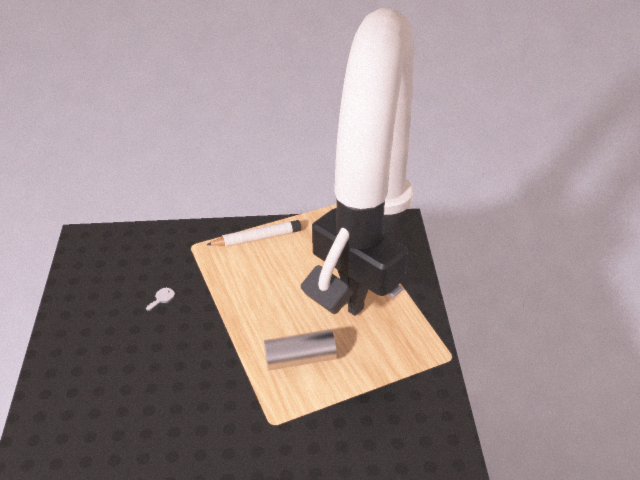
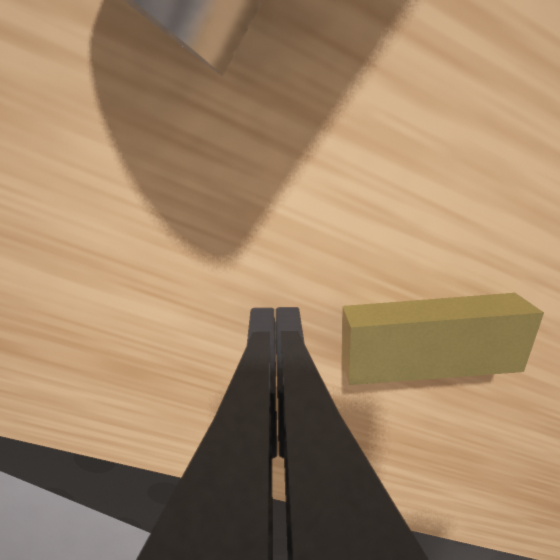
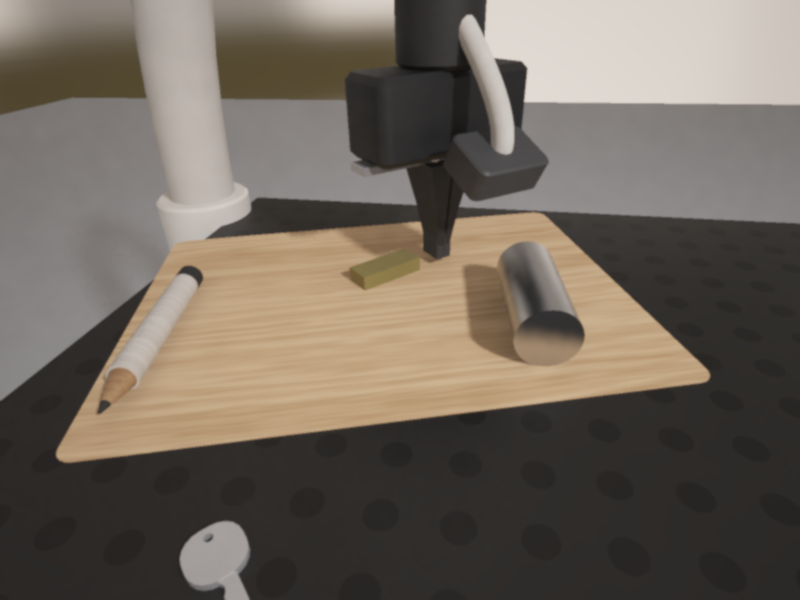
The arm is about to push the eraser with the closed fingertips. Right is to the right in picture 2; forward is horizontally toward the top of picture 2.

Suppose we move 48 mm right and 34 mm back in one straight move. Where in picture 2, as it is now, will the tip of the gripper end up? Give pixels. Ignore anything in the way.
[416, 415]

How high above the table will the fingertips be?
7 mm

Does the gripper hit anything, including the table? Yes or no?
Yes
